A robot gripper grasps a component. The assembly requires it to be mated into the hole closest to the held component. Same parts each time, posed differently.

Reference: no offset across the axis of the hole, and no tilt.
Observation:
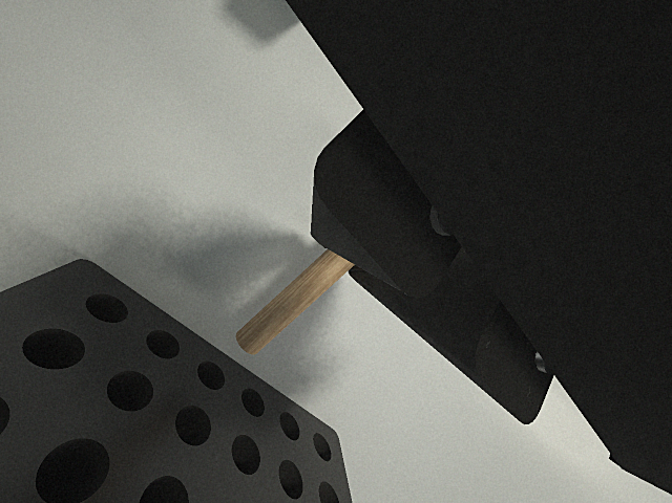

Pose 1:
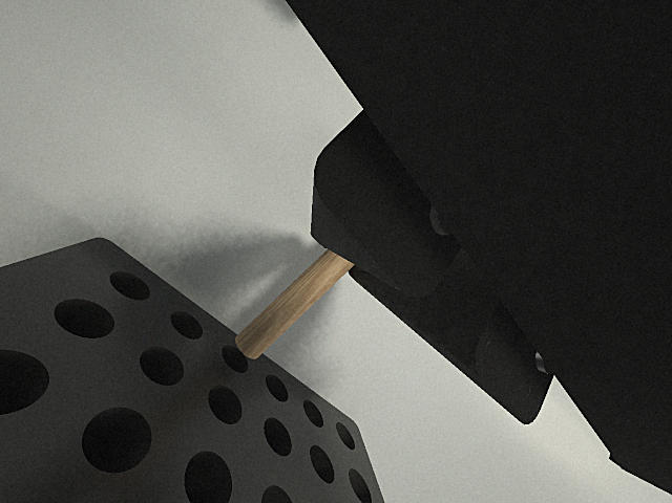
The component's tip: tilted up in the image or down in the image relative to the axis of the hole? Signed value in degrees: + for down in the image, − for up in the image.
0.2

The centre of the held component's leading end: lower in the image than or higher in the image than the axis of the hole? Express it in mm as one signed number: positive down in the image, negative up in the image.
-0.2

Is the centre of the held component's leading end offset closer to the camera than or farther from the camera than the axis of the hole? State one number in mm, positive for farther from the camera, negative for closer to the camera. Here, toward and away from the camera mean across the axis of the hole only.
0.0
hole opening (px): (235, 358)
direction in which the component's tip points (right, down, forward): [-0.72, 0.69, 0.00]

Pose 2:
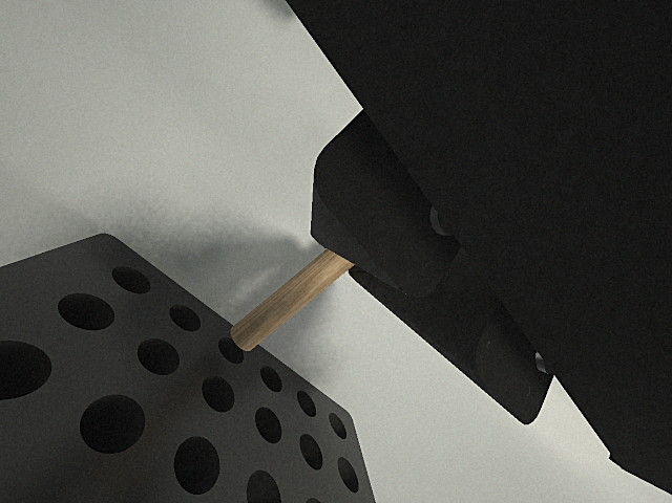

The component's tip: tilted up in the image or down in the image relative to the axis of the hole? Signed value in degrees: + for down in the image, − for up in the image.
-2.9

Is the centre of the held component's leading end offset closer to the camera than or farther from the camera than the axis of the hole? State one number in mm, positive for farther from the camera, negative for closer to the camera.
-2.9
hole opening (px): (231, 350)
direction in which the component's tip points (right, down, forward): [-0.77, 0.64, 0.03]

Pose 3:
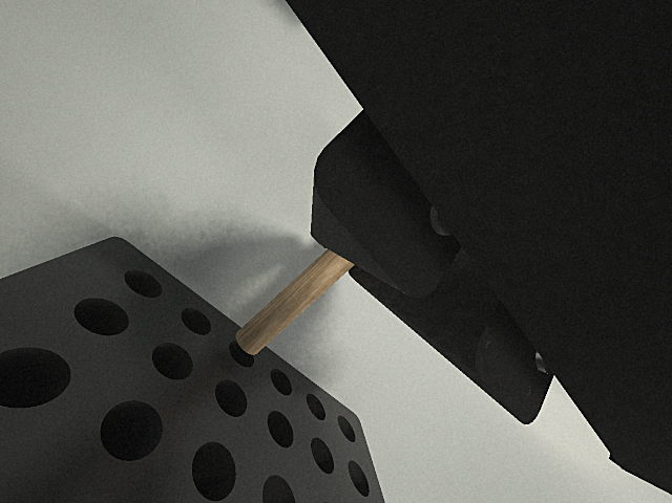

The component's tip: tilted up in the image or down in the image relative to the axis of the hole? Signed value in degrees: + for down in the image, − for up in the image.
0.0

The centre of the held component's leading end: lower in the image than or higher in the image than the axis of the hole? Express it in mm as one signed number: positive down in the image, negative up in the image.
-1.7

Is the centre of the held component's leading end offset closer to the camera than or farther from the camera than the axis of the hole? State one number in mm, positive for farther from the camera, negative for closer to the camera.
-1.7
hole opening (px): (241, 353)
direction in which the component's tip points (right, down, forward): [-0.74, 0.67, 0.06]
